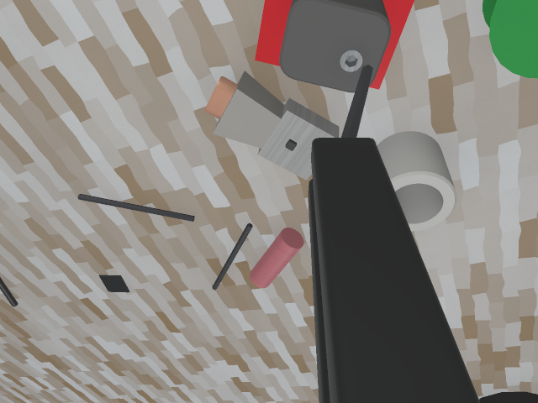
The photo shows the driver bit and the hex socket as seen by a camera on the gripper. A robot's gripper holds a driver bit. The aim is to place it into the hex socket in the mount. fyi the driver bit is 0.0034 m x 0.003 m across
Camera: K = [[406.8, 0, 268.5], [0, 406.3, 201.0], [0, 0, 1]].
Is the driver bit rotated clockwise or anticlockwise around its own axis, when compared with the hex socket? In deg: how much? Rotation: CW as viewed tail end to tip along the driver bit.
11° anticlockwise
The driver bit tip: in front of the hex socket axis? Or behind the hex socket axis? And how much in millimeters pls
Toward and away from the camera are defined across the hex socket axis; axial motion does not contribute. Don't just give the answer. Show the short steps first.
Tip at [367, 70], hex socket at [351, 61]
Gap along the axis ≈ 5.7 mm
Pushed straight in, it lands at [366, 62]
Its miss has a component of 3.9 px away from the viewer
Scale that way ≈ 3.26 px/mm
Offset = 3.9 / 3.26 = 1.2 mm
Answer: 1.2 mm behind
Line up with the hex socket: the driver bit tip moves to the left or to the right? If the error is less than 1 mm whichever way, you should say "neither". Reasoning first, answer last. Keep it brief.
Tip at [367, 70], hex socket at [351, 61]
Gap along the axis ≈ 5.7 mm
Pushed straight in, it lands at [366, 62]
Its miss has a component of 15.0 px to the right
Scale that way ≈ 3.47 px/mm
Offset = 15.0 / 3.47 = 4.3 mm
Answer: Left
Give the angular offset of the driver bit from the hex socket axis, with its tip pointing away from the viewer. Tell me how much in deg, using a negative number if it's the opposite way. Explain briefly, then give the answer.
Tip at [367, 70]
30 mm back along its center line: [355, 114]
If it were straight, that would be at [374, 122]
The difference has a component of 9.3 px toward the viewer
At about 3.83 px/mm, that's 9.3 / 3.83 = 2.4 mm
Its tail end leans asin(2.4 / 30) = 5° that way, so its tip points away from the viewer
Answer: 5
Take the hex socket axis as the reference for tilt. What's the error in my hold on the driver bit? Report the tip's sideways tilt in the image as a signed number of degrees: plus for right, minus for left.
8°
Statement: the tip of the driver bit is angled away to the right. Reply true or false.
true
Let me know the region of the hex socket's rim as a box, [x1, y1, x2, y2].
[345, 55, 357, 67]
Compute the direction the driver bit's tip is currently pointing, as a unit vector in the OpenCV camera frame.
[0.28, -0.59, 0.76]
